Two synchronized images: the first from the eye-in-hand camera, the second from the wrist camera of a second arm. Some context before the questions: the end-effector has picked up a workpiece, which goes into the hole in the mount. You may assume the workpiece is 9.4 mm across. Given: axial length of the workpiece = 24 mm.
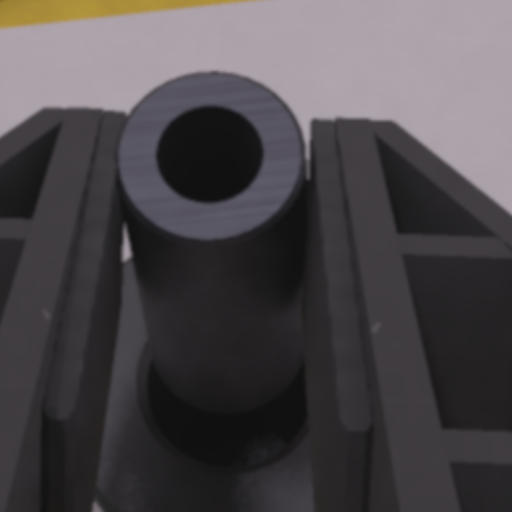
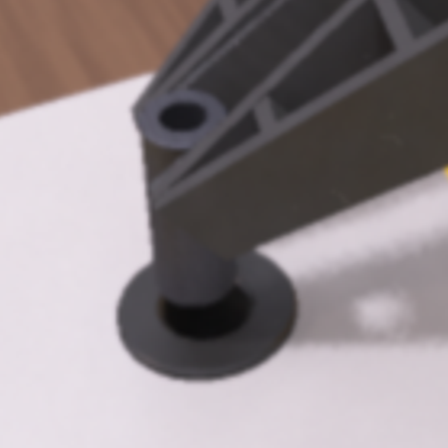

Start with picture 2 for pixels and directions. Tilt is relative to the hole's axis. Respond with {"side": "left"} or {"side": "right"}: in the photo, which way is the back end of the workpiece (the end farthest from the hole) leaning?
{"side": "right"}
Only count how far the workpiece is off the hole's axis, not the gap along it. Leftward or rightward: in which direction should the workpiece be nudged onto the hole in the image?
Rightward
